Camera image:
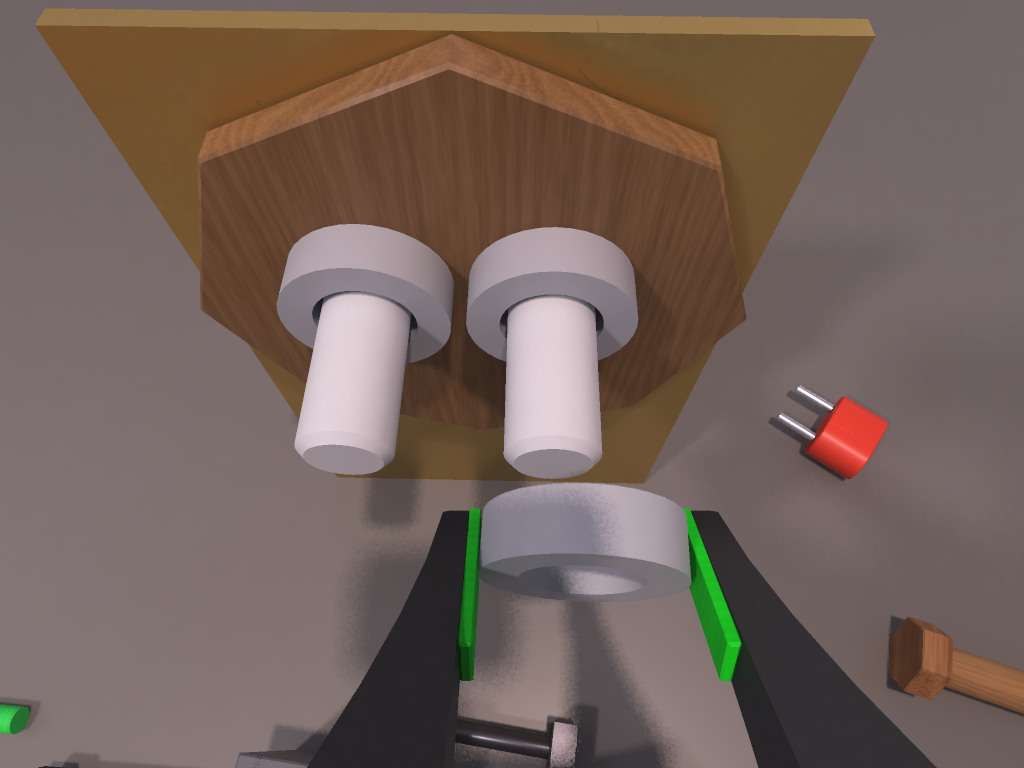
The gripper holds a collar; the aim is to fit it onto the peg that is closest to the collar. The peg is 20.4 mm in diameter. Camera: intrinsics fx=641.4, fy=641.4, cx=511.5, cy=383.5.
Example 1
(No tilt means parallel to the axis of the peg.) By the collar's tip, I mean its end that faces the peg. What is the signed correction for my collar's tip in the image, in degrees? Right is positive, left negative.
-2°

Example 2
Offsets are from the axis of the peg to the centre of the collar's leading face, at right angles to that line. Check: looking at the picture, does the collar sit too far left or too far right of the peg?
Too far right

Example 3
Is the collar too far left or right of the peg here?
right
